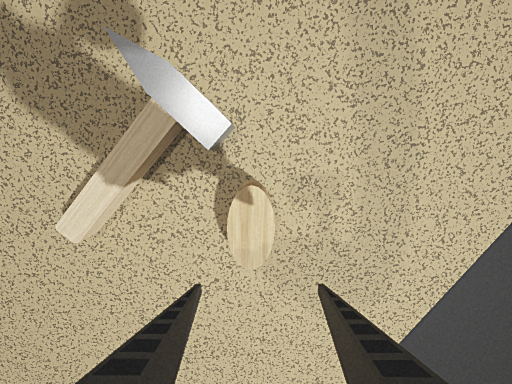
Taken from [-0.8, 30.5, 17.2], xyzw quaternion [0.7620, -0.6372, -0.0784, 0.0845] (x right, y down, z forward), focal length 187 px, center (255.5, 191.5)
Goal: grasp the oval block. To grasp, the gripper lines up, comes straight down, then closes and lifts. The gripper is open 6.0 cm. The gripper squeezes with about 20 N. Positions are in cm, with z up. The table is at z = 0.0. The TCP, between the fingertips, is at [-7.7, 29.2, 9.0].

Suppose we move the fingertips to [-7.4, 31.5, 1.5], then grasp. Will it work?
No

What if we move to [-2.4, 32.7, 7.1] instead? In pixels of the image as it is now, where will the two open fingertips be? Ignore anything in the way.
[157, 171] and [267, 170]

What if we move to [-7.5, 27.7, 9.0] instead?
[230, 290] and [346, 290]

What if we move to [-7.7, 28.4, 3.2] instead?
[231, 238] and [304, 237]
